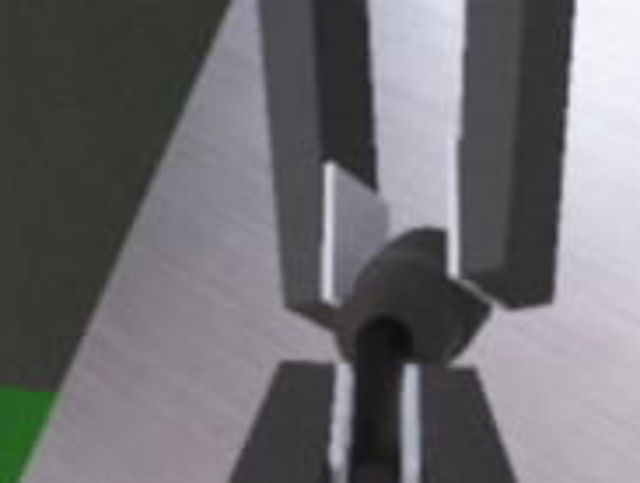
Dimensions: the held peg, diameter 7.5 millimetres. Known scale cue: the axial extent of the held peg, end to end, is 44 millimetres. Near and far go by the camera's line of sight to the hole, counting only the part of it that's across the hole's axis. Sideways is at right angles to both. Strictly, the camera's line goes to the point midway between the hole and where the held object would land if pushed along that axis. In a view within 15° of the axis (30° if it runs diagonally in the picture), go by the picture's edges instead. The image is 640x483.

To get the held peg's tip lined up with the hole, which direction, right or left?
right

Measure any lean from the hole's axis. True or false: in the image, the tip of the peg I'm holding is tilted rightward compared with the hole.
False

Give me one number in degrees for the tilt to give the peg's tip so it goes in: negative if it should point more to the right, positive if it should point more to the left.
-17°

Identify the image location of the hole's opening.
[388, 339]

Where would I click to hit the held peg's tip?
[378, 338]

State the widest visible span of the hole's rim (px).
54

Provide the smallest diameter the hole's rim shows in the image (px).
45

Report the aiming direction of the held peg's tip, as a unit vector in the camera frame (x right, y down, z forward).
[0.01, -0.40, 0.92]

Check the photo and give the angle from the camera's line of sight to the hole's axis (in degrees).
34

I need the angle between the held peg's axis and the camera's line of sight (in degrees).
27

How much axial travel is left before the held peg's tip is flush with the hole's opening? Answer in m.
0.001 m

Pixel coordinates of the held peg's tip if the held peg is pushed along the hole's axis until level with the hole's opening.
[381, 334]

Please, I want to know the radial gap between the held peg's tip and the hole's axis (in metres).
0.001
